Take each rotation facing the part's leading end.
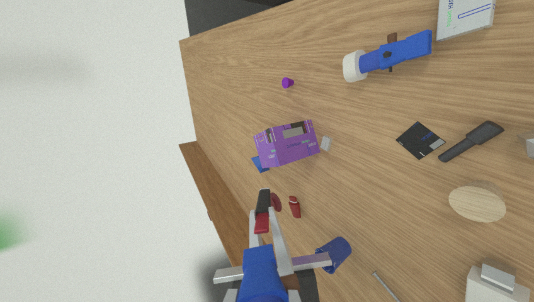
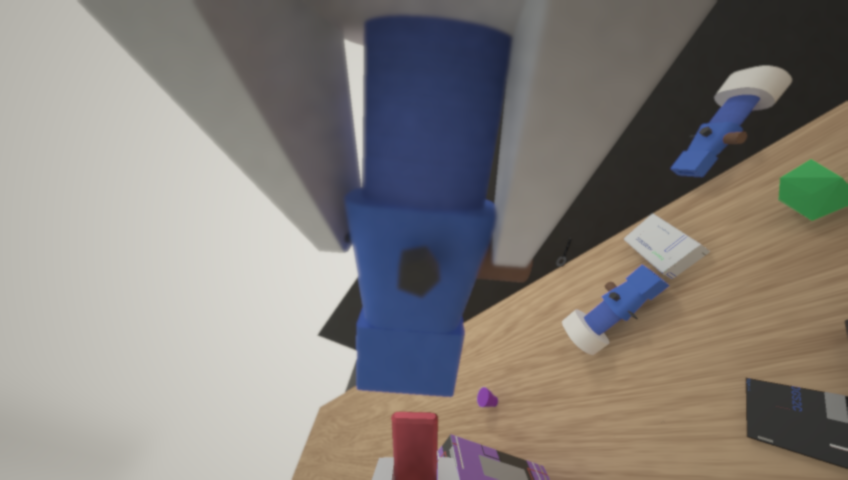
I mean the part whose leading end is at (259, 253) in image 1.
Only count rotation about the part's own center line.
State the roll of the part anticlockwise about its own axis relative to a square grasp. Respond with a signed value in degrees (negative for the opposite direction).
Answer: -10
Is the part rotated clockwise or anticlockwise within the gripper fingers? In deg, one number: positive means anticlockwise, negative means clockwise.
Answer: -10
